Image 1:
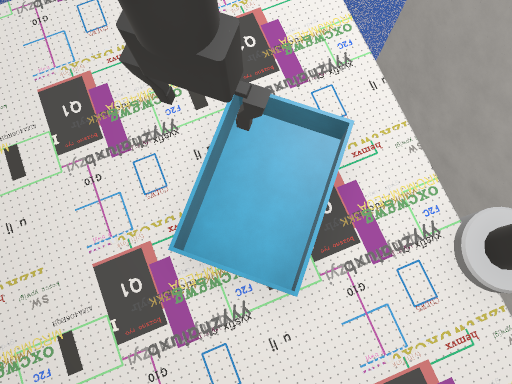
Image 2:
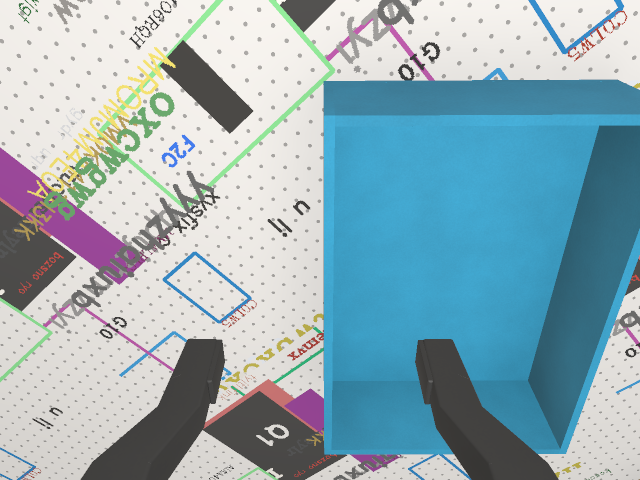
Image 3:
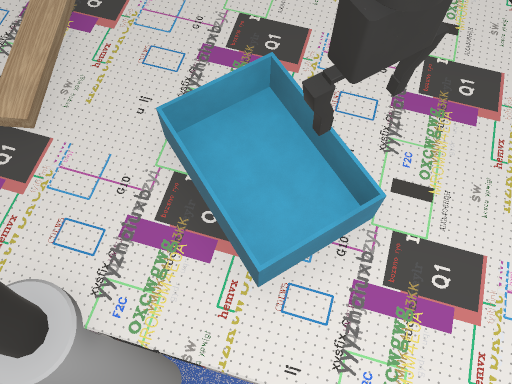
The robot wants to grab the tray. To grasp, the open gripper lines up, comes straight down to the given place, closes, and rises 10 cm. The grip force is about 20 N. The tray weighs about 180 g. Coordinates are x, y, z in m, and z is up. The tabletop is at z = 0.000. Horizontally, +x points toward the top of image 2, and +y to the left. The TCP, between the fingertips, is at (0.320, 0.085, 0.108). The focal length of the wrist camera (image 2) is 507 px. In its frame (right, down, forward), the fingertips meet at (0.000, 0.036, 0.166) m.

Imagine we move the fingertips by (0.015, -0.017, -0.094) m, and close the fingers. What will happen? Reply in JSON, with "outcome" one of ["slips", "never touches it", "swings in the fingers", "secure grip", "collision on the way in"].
{"outcome": "secure grip"}

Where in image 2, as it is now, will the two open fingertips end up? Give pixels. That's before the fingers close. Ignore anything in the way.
(288, 188) and (421, 188)

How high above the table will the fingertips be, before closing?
0.013 m

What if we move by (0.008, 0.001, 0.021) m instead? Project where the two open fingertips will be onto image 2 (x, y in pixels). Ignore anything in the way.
(205, 381) and (427, 381)

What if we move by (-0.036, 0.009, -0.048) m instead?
(228, 336) and (370, 336)

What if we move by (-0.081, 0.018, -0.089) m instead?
(231, 349) and (343, 349)

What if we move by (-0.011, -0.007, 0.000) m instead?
(248, 374) and (435, 374)

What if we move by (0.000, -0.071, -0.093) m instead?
(402, 217) and (532, 217)

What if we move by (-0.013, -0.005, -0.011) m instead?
(245, 356) and (420, 356)

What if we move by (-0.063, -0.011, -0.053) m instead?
(278, 373) and (409, 373)
